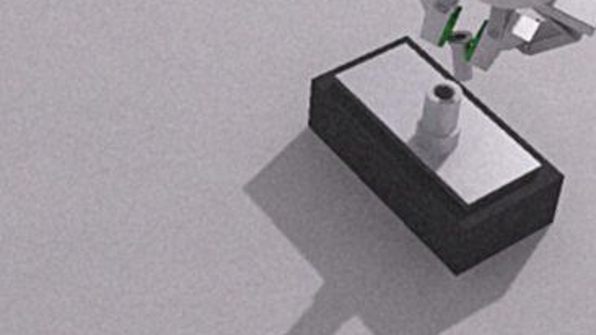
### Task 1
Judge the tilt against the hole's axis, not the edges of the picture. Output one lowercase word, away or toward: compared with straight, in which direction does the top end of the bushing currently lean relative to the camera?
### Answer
away
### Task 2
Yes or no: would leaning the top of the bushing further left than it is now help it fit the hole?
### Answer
no
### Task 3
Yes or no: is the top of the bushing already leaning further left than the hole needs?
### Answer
yes
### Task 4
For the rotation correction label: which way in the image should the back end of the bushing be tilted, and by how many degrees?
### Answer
Right, 11.9°
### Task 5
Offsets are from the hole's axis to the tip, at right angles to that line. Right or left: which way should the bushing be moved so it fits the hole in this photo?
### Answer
left
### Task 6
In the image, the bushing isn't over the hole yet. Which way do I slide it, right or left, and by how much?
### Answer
Left, 7.8 mm
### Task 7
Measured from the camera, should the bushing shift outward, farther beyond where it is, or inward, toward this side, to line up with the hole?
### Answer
Inward
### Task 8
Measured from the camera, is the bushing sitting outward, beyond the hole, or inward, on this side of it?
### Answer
Outward
